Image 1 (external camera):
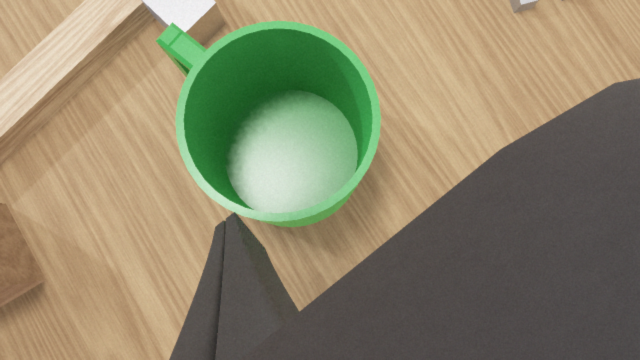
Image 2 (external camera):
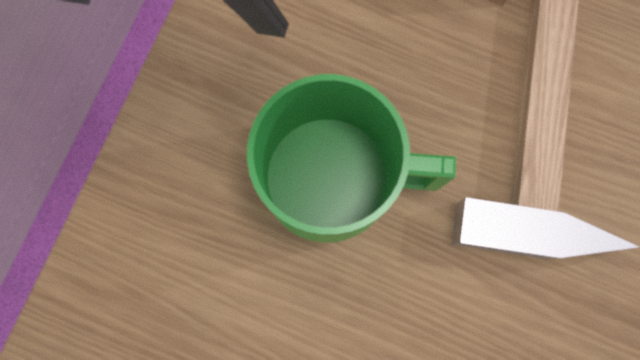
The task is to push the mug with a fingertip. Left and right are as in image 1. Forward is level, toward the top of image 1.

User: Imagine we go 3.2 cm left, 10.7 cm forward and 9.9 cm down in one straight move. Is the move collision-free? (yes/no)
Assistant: no
